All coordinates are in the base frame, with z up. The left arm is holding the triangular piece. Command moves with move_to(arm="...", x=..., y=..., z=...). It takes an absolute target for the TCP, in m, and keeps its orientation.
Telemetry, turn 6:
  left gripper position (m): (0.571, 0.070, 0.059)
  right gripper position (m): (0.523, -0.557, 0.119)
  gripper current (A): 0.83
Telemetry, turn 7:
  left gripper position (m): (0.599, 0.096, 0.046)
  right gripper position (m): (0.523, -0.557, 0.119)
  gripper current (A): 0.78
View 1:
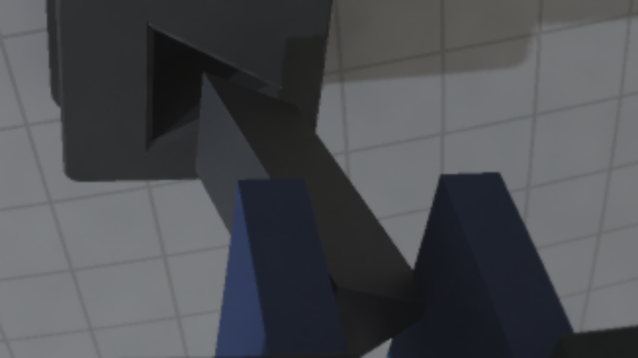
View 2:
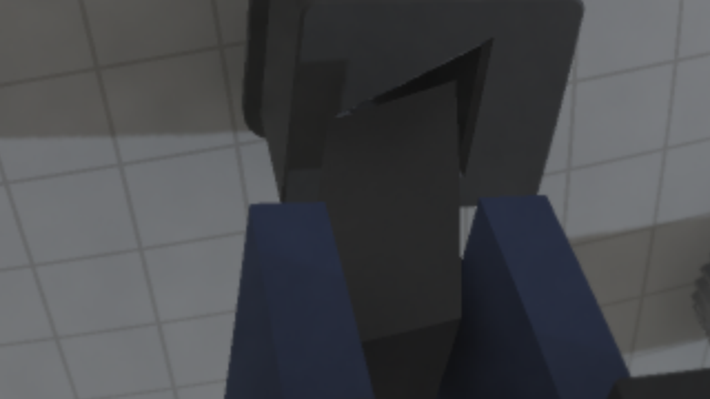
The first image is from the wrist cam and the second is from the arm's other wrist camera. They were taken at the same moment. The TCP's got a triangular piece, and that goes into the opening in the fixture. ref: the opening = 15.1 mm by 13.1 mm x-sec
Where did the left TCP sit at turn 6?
(0.571, 0.070, 0.059)
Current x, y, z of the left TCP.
(0.599, 0.096, 0.046)
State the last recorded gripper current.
0.78 A
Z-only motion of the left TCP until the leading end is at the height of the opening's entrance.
move_to(arm="left", x=0.599, y=0.096, z=0.042)
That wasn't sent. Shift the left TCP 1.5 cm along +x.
move_to(arm="left", x=0.614, y=0.096, z=0.046)
